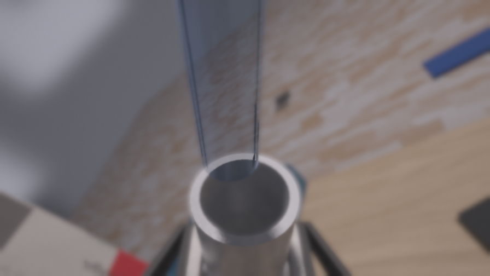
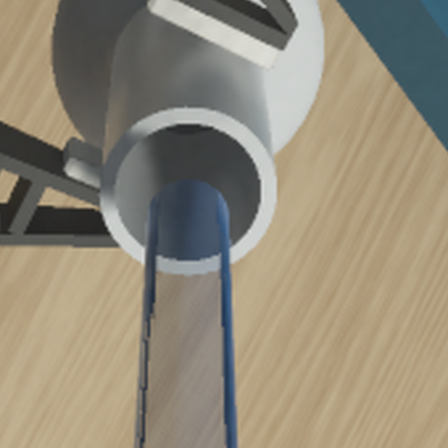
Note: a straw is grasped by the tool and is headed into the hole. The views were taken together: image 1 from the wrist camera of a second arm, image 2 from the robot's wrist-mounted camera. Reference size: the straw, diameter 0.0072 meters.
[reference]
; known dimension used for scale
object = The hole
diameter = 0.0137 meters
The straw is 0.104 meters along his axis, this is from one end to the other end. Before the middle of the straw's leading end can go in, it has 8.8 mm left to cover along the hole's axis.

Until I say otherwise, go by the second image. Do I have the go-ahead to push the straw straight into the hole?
Yes. It's lined up and straight, so guide it straight in.
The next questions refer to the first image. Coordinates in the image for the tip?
(230, 159)
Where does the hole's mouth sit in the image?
(244, 193)
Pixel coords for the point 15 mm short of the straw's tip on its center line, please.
(223, 47)
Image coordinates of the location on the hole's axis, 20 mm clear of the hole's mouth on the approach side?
(242, 78)
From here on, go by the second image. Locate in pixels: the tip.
(188, 218)
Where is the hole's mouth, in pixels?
(188, 194)
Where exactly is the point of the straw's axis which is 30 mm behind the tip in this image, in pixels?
(186, 411)
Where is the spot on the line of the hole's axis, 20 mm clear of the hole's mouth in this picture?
(188, 302)
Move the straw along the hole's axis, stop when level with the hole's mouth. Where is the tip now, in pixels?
(187, 174)
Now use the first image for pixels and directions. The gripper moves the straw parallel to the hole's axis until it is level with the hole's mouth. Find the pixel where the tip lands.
(233, 198)
